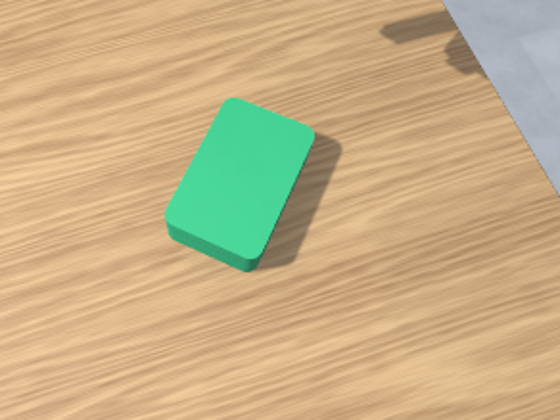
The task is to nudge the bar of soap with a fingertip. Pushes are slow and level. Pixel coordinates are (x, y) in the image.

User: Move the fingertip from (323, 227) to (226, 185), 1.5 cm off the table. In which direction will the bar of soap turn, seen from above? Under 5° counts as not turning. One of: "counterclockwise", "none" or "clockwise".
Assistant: clockwise
